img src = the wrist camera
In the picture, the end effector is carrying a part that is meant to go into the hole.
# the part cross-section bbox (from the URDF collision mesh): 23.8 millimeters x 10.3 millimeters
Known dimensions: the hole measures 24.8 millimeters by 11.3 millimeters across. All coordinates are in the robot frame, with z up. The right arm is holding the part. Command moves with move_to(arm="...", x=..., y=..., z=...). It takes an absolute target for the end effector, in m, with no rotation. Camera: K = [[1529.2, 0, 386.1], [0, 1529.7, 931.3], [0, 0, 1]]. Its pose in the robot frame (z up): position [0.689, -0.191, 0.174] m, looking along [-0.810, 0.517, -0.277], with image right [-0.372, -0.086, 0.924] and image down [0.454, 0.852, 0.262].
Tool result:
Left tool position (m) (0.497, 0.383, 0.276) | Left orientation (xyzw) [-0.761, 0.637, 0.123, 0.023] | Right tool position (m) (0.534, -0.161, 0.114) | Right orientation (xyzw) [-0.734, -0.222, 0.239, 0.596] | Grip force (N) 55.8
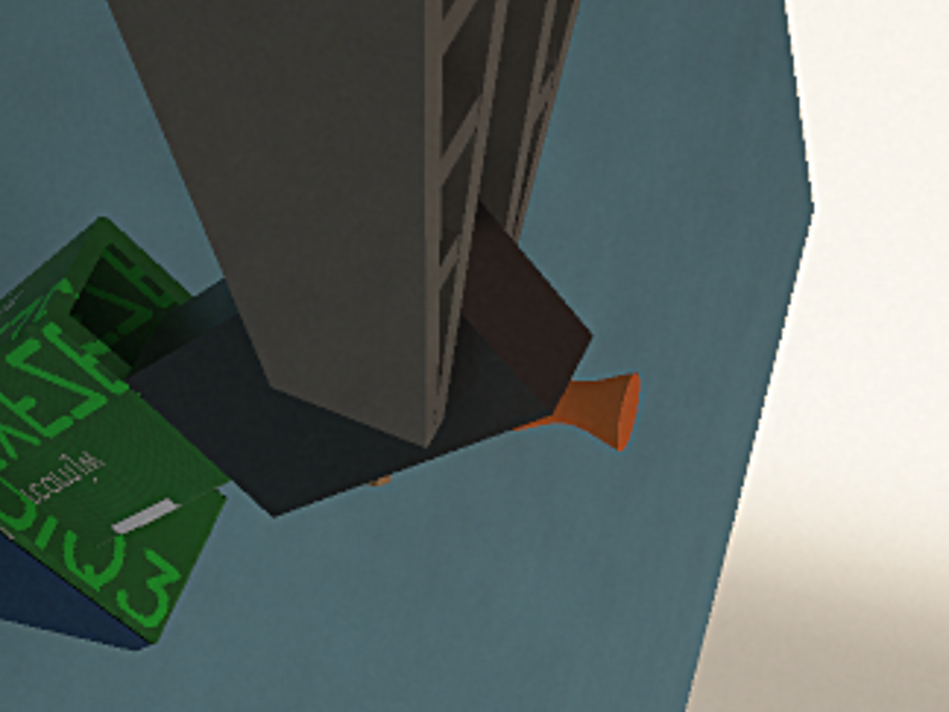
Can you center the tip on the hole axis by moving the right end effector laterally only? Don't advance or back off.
move_to(arm="right", x=0.534, y=-0.169, z=0.109)
